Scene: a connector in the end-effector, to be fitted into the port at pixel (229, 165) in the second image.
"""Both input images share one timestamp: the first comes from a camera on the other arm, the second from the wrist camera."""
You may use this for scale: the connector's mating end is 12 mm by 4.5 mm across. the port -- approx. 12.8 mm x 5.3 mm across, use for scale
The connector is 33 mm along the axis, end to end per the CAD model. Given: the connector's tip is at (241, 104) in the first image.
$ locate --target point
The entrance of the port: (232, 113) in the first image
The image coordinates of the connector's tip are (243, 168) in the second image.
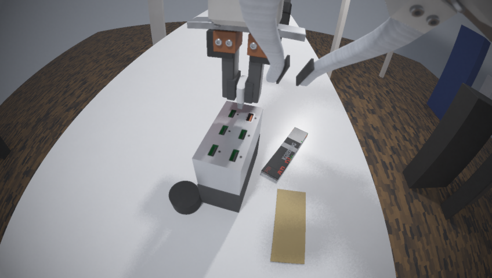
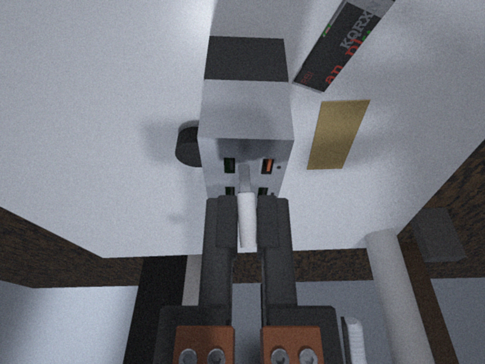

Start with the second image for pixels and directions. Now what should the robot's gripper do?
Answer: Swing the connector's rear end 5.0° left and 19.2° toward the camera, pivoting on its tip. Roll it 2.0° clockwise, as seen from its rear end. Shift the connector 6.3 mm left and 8.6 mm away from the camera. Then guide it straight in.
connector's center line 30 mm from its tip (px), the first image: (242, 84)
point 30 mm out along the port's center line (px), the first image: (232, 86)
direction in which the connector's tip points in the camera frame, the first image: [-0.06, 0.43, 0.90]
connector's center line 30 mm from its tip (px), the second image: (248, 240)
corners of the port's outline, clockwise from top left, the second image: (223, 157), (235, 157), (235, 173), (224, 173)
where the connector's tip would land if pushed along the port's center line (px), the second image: (243, 154)
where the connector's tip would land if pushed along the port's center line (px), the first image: (241, 109)
